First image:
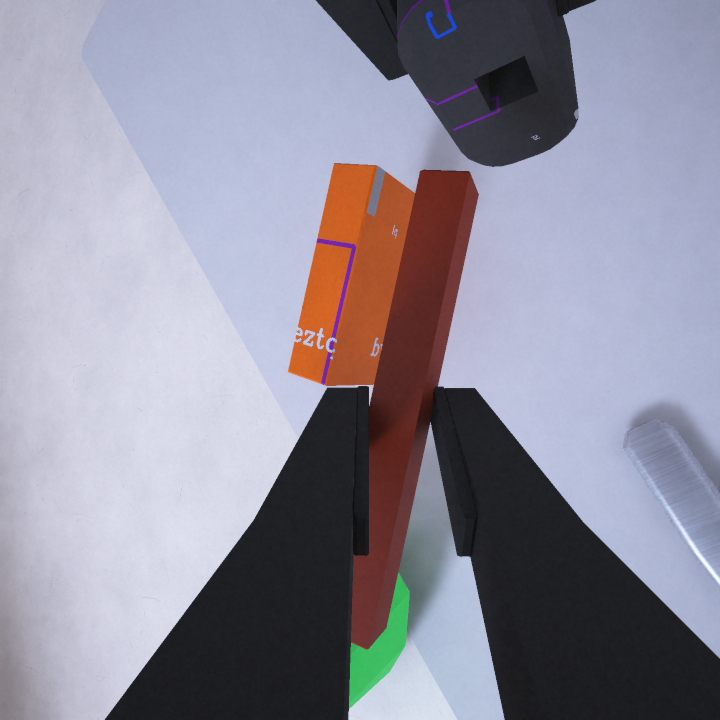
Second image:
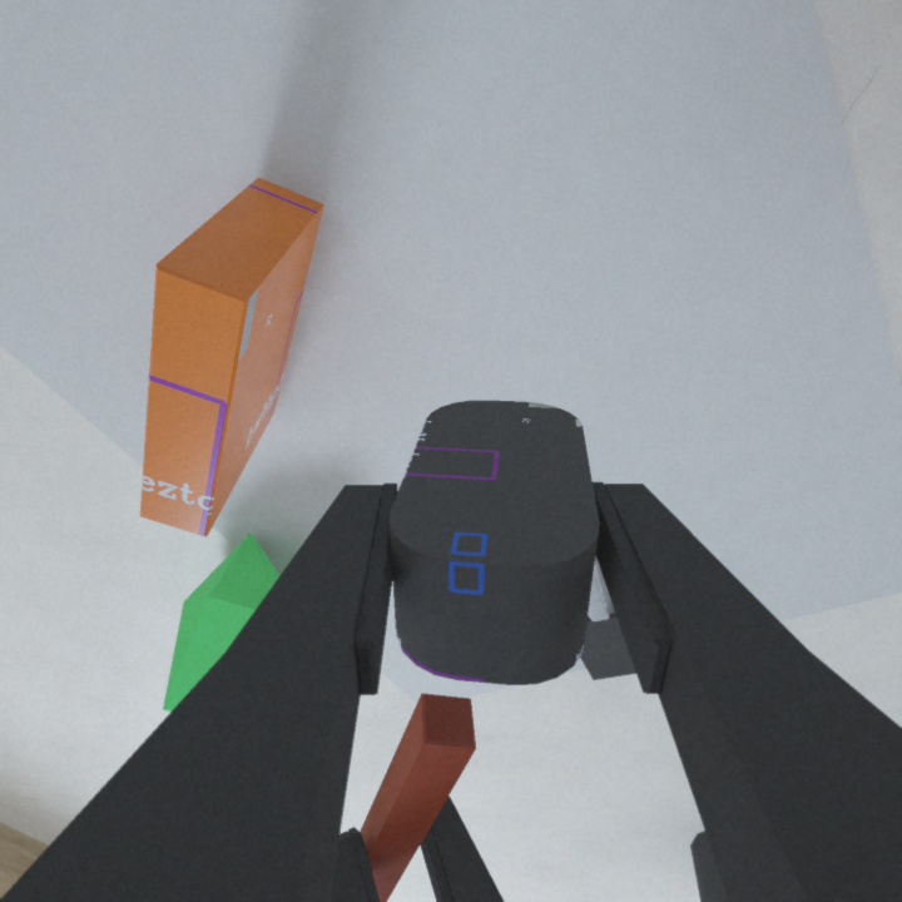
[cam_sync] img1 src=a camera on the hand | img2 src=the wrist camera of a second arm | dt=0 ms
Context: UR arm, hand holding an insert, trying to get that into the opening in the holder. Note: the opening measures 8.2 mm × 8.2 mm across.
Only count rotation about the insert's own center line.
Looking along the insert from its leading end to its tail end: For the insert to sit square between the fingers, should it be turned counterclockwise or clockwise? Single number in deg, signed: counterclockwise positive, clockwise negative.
22

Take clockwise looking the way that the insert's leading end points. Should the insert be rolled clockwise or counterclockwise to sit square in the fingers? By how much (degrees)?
22° clockwise

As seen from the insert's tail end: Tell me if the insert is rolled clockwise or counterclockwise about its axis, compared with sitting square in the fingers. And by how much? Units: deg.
22° counterclockwise

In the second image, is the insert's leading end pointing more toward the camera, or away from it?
Toward
